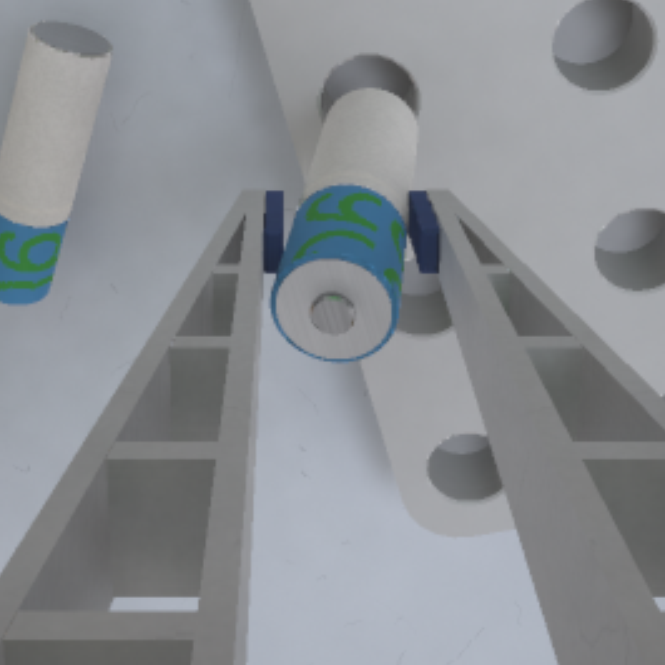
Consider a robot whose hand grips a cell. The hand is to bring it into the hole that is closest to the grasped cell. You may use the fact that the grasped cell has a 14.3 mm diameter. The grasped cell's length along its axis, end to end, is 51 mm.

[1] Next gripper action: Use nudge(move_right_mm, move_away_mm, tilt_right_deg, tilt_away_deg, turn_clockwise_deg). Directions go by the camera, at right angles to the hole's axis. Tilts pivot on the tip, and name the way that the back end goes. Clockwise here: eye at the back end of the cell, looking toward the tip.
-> nudge(-0.1, -1.6, 6, -1, 0)
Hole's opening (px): (368, 102)
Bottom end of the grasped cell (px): (371, 130)
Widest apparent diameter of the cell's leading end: 94 px
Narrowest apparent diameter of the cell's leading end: 85 px
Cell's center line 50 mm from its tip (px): (333, 310)
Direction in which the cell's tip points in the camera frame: [0.16, -0.38, 0.91]
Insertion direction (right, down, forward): [0.06, -0.37, 0.93]
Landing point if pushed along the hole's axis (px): (370, 111)
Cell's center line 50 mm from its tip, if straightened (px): (378, 304)
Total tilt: 6°
